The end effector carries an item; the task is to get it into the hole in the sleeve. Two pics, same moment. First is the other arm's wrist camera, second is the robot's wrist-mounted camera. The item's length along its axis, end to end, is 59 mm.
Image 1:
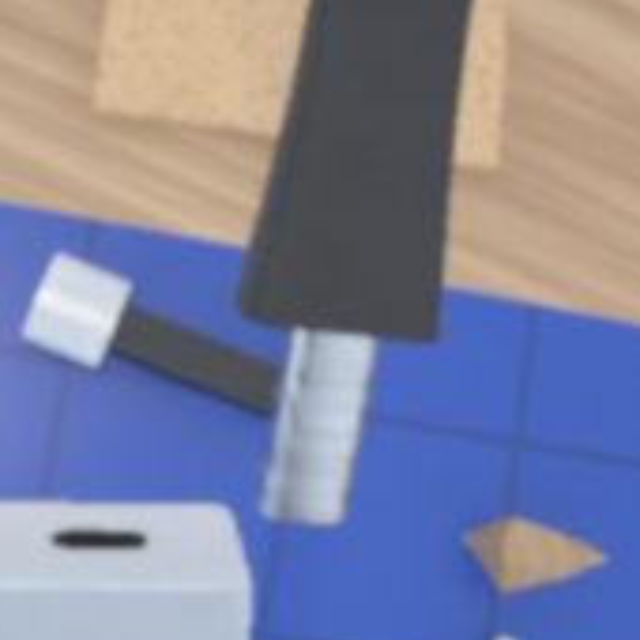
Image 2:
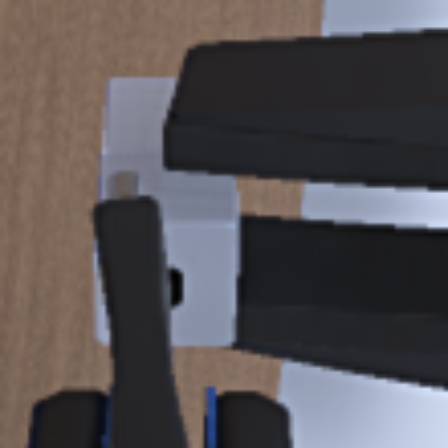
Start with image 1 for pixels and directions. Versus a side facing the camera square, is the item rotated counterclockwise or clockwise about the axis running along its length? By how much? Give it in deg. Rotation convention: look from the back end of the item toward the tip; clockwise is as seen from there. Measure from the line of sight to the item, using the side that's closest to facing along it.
counterclockwise, 18 degrees
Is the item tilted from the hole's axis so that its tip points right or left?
left
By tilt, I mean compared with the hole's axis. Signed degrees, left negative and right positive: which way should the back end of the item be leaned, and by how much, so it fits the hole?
-7°
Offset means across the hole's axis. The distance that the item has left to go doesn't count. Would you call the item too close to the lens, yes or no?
No
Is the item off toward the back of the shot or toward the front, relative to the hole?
Toward the back
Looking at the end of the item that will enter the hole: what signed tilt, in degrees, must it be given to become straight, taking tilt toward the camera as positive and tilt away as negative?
4°
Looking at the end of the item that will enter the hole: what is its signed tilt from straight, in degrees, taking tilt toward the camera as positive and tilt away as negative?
-4°
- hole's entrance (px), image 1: [99, 539]
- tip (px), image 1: [298, 512]
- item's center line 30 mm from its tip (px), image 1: [379, 71]
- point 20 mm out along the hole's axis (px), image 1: [104, 229]
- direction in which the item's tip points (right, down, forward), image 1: [-0.15, 0.96, 0.25]
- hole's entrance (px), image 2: [165, 287]
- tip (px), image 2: [125, 193]
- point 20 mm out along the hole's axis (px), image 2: [163, 403]
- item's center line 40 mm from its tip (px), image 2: [146, 402]
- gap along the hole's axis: 1 mm
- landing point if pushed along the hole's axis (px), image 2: [125, 190]
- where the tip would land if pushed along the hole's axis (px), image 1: [298, 519]
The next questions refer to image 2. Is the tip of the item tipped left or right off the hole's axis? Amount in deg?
left, 4 degrees
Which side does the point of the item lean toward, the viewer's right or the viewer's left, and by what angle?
The viewer's left, 4°
